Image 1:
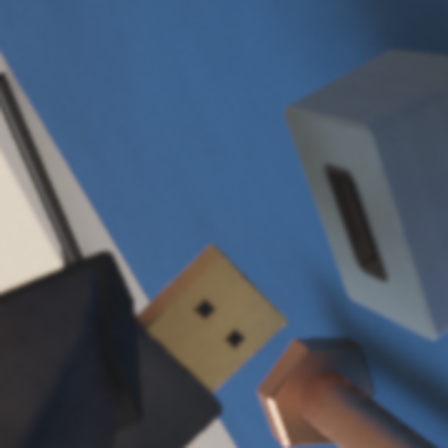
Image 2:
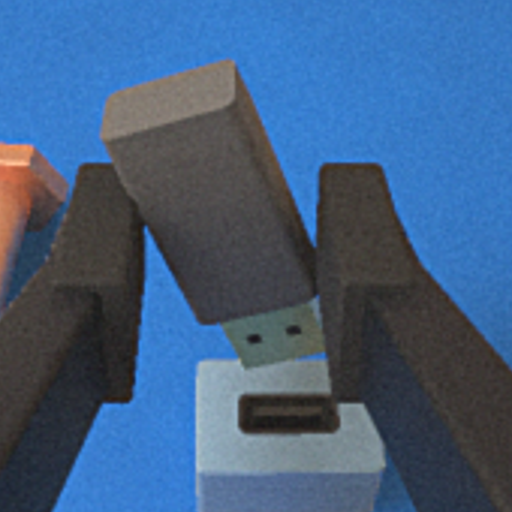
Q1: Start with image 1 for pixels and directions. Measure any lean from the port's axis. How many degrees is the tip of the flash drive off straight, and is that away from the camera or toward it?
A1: 16°, toward the camera
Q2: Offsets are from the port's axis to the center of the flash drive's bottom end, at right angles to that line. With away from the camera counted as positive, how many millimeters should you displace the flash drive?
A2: -2.3 mm
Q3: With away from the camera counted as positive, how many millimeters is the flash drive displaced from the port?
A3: 2.3 mm
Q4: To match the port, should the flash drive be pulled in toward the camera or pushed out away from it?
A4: Pulled in
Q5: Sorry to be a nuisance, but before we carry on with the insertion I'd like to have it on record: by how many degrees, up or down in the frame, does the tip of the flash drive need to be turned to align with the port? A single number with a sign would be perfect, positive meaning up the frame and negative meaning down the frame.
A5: -15°
